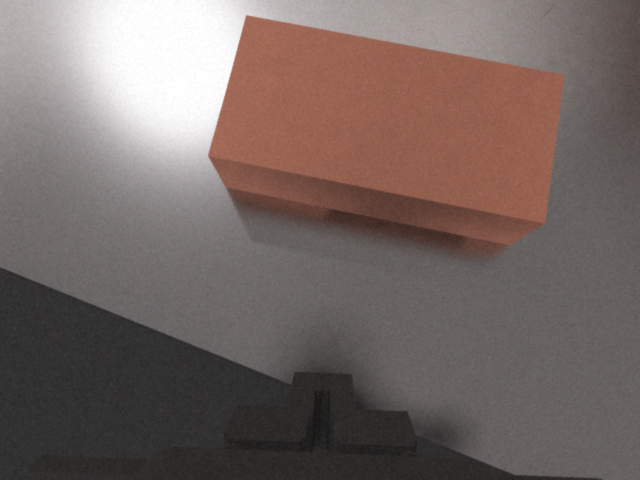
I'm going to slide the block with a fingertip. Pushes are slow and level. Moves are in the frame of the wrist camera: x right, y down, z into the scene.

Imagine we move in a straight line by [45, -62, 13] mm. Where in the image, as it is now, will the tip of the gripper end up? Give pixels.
[464, 187]

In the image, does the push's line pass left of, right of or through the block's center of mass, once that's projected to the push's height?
Right of it

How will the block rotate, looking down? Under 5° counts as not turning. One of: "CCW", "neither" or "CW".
CCW
